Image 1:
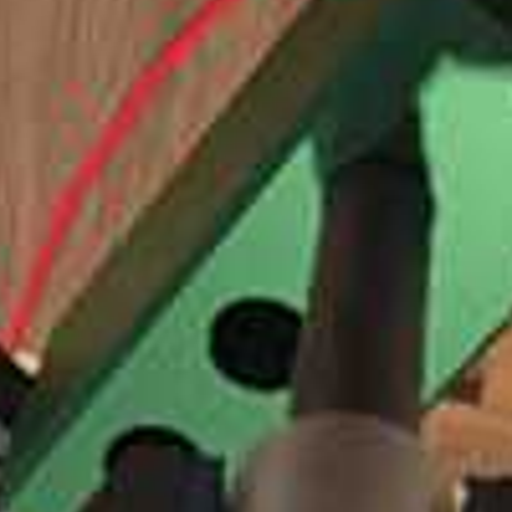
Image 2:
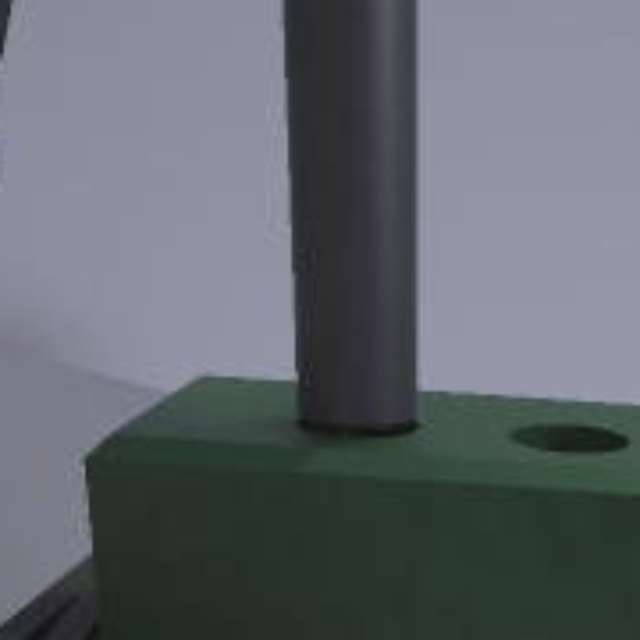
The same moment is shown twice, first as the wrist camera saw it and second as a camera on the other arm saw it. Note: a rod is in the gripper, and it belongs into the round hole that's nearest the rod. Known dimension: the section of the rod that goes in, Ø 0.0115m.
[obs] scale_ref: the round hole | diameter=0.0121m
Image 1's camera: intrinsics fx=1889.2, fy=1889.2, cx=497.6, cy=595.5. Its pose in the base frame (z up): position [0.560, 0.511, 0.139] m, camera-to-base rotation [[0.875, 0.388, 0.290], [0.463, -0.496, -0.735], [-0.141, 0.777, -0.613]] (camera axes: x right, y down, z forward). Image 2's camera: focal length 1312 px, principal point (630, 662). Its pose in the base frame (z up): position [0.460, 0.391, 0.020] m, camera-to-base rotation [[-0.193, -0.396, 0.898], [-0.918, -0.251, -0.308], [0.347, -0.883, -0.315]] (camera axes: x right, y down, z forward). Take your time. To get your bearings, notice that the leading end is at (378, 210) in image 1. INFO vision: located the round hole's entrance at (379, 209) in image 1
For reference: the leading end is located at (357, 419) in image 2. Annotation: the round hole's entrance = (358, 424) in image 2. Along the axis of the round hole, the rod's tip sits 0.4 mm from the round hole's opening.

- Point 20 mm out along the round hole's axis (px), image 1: (367, 302)
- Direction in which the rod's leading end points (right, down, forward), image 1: [0.00, -0.60, 0.80]
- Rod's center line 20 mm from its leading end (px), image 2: (354, 206)
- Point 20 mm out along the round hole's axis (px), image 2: (356, 210)
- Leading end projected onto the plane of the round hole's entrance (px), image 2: (357, 424)
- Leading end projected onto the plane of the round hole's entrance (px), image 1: (379, 208)
